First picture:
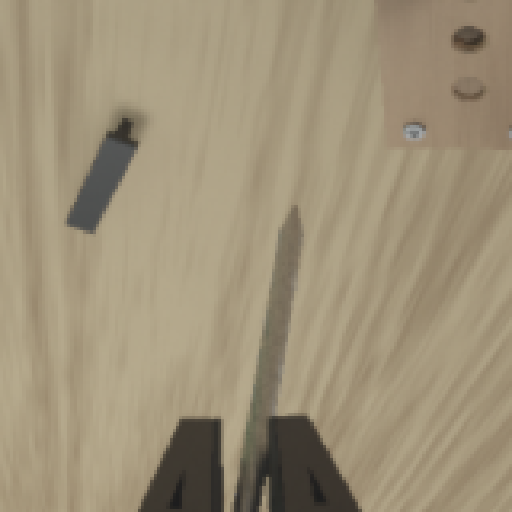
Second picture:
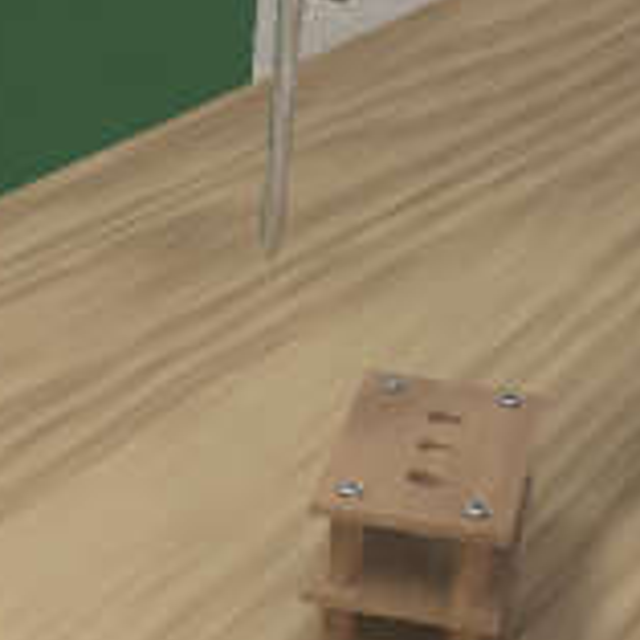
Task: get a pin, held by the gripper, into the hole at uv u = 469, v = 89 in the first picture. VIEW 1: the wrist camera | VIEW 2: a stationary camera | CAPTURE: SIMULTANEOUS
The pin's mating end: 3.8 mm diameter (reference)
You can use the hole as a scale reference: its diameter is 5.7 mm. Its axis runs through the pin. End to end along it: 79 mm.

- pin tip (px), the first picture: [295, 205]
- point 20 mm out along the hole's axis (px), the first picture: [470, 174]
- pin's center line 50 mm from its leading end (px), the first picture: [250, 486]
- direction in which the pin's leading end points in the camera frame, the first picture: [0.18, -0.79, 0.59]
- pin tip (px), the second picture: [269, 265]
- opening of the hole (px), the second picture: [425, 477]
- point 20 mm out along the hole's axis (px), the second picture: [438, 359]
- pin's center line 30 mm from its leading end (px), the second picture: [284, 77]
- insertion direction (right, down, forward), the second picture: [-0.08, 0.94, 0.33]
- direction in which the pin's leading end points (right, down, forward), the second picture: [-0.07, 0.95, 0.30]
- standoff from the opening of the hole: 30 mm
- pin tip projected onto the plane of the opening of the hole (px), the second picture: [255, 440]
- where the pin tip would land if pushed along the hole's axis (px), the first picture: [312, 76]

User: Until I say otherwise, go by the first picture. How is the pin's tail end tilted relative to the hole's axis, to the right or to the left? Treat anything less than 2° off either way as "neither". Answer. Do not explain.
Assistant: neither

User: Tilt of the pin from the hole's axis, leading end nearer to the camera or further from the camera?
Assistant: further

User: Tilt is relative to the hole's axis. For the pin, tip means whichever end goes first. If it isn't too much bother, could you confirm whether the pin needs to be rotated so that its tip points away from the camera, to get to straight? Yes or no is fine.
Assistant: No

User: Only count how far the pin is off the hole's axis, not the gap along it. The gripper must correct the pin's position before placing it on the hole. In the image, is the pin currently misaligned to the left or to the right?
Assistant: To the left

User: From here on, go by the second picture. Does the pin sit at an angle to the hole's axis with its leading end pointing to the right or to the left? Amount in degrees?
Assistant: right, 0.2°
